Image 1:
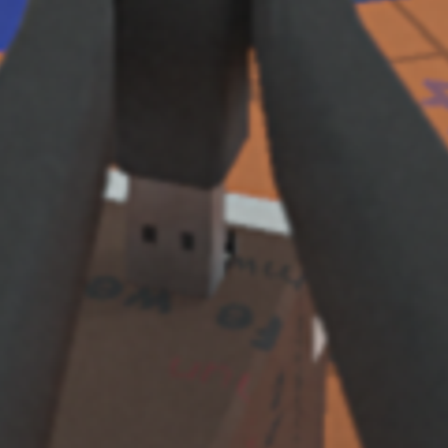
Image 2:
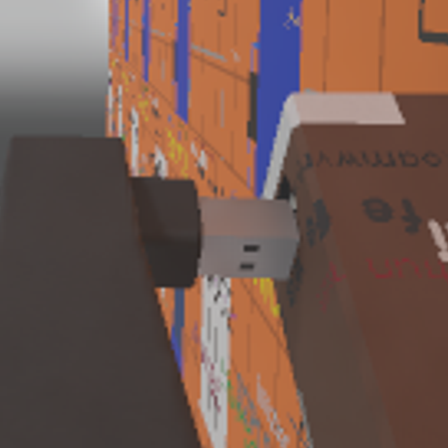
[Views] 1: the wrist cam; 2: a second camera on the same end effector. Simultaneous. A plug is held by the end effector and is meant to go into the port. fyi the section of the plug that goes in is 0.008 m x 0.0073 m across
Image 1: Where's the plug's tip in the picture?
(179, 270)
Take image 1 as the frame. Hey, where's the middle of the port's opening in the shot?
(193, 246)
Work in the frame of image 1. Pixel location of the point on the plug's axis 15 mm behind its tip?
(182, 124)
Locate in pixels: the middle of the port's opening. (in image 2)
(285, 209)
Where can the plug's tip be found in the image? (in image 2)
(290, 235)
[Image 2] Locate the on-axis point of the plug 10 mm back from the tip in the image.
(210, 233)
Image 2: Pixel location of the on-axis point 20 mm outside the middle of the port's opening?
(131, 208)
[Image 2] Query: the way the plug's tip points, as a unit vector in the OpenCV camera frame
[1.00, 0.03, -0.01]
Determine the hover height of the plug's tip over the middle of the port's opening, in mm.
0.2
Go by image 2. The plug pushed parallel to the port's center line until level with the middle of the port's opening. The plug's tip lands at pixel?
(292, 235)
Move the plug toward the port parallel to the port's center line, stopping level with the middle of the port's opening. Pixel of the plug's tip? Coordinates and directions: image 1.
(179, 273)
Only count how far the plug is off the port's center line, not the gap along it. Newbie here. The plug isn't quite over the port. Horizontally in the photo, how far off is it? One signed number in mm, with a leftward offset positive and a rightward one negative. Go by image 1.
+1.3 mm
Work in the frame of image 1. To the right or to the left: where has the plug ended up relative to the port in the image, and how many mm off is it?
To the left, 1.3 mm
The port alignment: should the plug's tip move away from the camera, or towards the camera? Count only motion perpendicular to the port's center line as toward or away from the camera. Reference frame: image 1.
away
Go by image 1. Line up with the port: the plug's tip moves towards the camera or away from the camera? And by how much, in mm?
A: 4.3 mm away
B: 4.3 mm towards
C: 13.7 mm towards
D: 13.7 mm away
A
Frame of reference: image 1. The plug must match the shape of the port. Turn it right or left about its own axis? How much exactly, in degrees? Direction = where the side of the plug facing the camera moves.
2° left
